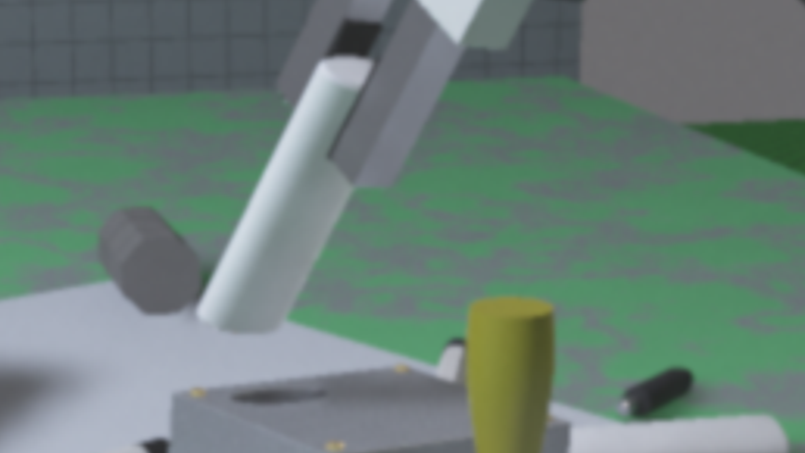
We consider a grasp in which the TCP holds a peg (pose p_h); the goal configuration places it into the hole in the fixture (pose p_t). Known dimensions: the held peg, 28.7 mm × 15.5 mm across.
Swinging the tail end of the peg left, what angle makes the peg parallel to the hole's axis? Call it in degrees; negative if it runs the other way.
21
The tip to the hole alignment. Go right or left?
Right
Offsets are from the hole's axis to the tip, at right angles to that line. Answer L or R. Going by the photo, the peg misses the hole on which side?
L
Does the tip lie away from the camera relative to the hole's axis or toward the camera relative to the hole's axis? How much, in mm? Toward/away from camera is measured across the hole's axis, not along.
Unclear from this view: somewhere between 17.0 mm toward and 1.0 mm toward. A closer look or another angle would help.
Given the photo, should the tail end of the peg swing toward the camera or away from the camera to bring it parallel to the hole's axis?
Away
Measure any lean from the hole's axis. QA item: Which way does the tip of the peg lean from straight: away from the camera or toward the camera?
The tip leans 22° away from the camera.
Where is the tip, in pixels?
(238, 320)
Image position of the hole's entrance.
(279, 395)
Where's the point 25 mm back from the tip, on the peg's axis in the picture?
(273, 251)
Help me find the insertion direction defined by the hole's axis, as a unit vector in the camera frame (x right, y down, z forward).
[-0.06, 0.97, 0.23]
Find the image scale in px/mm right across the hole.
3.4
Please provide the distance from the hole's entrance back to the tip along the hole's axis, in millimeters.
23.3
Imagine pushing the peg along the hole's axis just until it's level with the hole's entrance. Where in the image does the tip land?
(235, 399)
